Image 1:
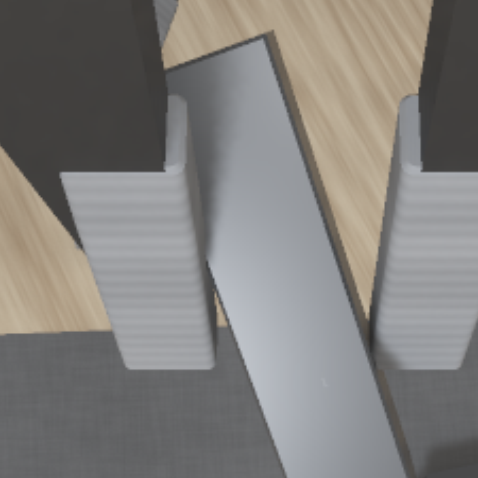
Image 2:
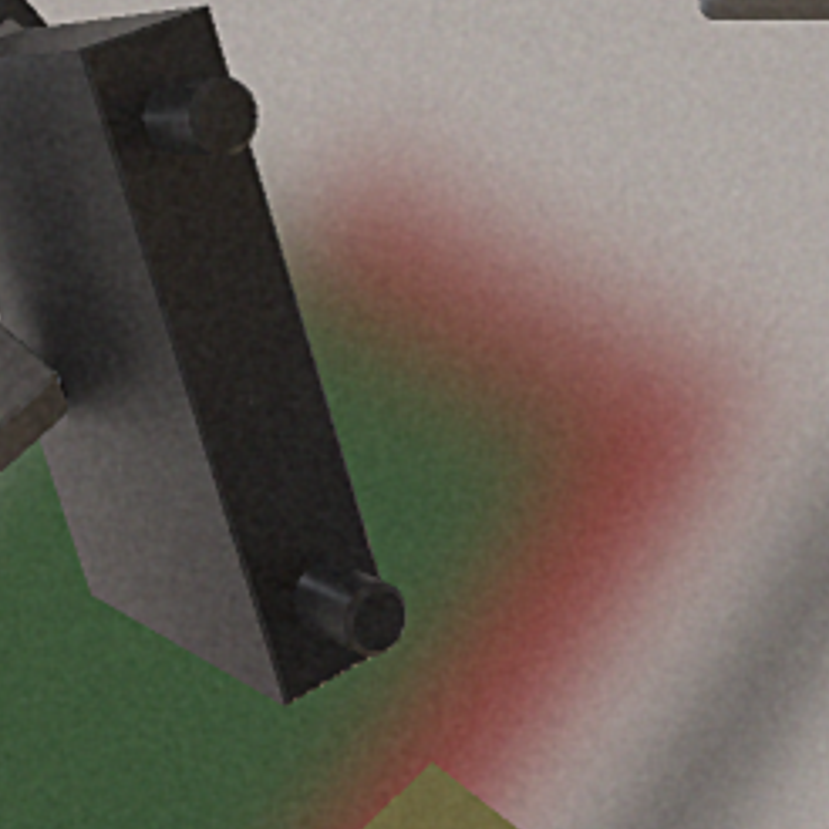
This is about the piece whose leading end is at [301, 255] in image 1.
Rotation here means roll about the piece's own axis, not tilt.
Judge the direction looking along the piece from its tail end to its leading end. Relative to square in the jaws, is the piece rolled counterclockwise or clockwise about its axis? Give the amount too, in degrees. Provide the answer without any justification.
counterclockwise, 19°
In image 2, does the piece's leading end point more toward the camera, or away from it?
toward
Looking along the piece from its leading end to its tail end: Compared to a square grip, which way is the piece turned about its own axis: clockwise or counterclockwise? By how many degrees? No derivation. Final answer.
clockwise, 19°
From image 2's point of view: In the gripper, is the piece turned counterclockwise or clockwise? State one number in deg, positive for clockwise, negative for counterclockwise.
19
